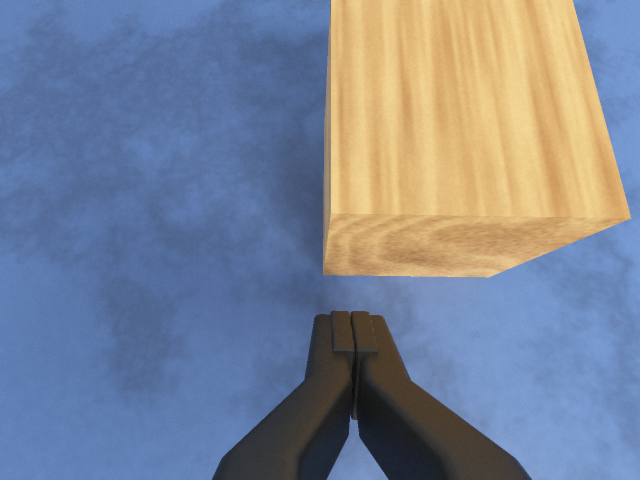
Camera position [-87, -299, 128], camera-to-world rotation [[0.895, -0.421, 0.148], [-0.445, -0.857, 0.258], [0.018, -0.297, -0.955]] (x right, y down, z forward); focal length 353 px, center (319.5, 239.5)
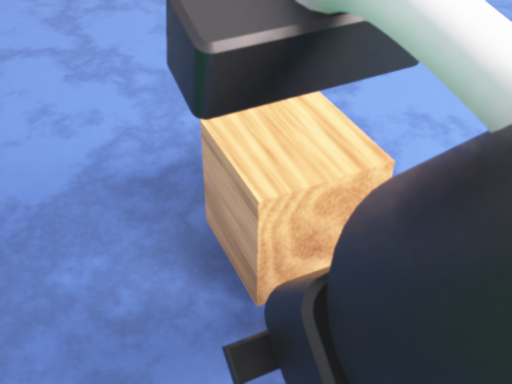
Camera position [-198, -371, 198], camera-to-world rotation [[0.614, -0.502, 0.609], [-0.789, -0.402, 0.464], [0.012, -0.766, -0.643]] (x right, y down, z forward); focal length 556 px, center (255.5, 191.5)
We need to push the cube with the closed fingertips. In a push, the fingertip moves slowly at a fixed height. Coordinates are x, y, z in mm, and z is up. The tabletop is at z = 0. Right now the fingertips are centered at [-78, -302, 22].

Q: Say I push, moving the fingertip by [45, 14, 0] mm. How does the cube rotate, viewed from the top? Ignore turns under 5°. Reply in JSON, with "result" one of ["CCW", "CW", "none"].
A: {"result": "CCW"}

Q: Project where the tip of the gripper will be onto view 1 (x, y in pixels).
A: [452, 237]

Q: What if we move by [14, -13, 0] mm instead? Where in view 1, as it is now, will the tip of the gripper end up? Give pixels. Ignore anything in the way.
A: [412, 364]

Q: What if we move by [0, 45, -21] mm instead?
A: [287, 233]

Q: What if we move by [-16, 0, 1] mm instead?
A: [298, 370]
